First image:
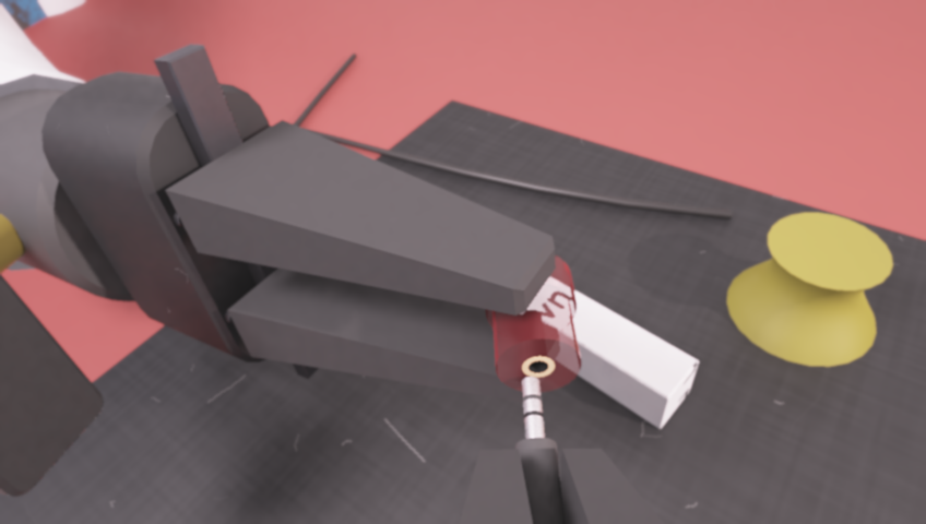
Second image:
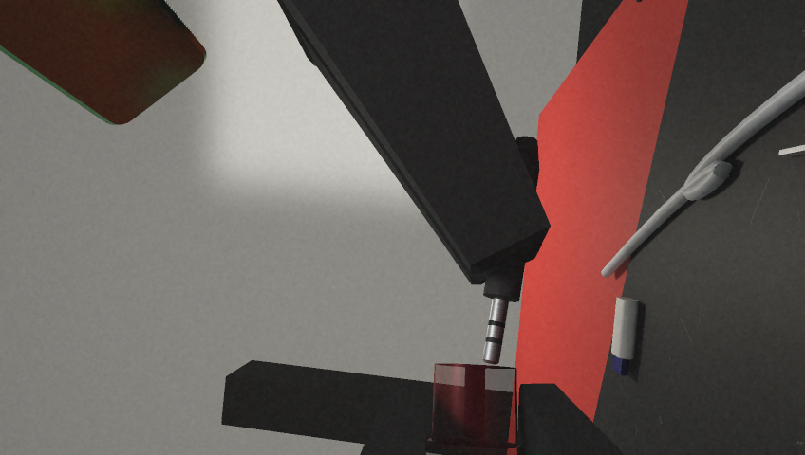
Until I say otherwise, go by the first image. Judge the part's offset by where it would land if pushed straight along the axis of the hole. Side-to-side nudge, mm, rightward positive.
1.9 mm
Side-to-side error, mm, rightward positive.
-1.9 mm
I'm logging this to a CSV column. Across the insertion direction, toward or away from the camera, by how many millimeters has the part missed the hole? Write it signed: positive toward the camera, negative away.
-2.9
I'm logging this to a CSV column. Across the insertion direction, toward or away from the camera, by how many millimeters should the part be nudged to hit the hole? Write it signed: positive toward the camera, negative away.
2.9
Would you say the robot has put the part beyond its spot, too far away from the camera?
Yes
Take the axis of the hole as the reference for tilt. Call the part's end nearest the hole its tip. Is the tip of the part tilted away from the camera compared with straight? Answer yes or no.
no
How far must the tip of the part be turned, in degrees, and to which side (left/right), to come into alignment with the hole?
2 degrees, left
